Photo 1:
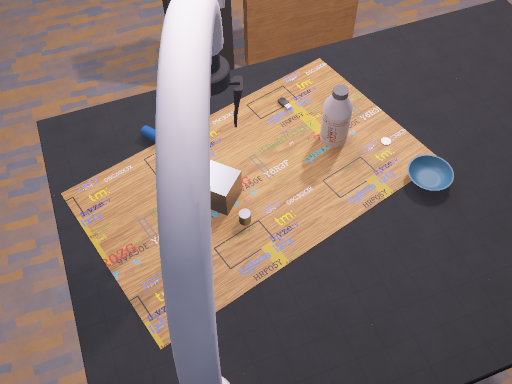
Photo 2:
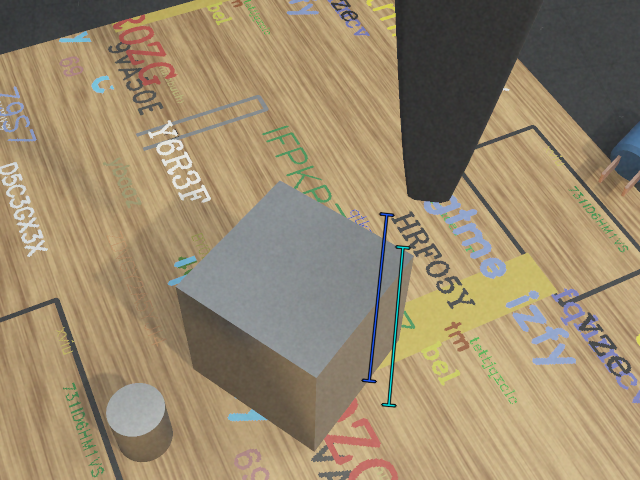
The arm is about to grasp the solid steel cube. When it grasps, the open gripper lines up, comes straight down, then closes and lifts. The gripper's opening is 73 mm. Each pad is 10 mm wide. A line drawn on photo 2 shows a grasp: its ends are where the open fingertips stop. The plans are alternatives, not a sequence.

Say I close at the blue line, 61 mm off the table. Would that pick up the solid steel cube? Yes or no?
No

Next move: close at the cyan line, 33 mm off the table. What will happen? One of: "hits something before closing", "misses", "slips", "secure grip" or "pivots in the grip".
slips
